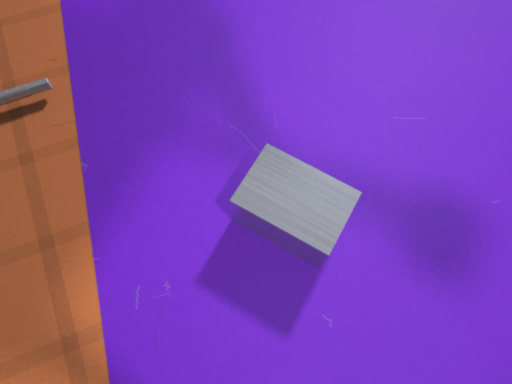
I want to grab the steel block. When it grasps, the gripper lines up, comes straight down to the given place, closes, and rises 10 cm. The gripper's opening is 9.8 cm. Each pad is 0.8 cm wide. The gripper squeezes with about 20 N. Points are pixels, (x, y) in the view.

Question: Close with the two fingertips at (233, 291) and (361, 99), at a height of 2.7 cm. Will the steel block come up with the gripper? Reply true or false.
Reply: false
